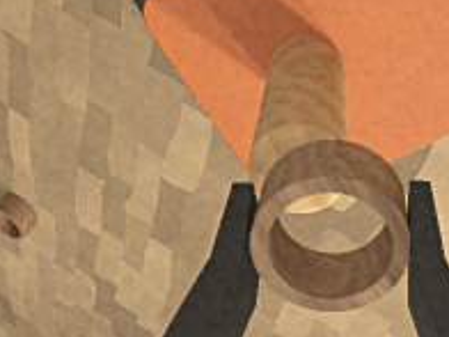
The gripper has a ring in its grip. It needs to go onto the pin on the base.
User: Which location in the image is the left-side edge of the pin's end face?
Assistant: (255, 173)

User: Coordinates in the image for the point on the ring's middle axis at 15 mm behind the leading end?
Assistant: (330, 244)

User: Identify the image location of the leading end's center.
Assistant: (332, 205)

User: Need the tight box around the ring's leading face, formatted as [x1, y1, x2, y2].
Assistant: [260, 139, 405, 265]

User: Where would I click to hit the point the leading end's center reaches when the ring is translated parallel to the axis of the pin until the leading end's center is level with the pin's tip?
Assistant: (332, 178)

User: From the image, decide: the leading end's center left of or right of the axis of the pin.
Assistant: right

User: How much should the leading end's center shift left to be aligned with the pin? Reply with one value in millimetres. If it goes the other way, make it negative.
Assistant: 7.7

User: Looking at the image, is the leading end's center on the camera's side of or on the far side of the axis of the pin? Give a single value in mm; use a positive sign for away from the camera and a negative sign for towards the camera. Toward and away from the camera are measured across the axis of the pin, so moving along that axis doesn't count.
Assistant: 0.3

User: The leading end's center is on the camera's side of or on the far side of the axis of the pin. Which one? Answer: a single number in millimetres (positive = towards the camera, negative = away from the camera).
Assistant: -0.3

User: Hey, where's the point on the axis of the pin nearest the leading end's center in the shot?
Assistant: (295, 202)

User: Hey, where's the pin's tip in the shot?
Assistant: (298, 174)

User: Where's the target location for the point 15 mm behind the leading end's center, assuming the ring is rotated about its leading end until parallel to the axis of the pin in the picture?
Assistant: (332, 247)

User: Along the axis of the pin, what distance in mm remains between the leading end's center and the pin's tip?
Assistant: 11.4 mm

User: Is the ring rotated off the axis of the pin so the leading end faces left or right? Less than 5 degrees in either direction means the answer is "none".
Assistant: none

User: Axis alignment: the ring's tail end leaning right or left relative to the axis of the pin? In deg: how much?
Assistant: left, 1 degree

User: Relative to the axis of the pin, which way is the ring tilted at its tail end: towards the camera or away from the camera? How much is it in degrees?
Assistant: towards, 3 degrees

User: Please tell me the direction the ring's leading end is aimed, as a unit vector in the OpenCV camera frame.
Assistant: [0.05, -0.55, 0.83]
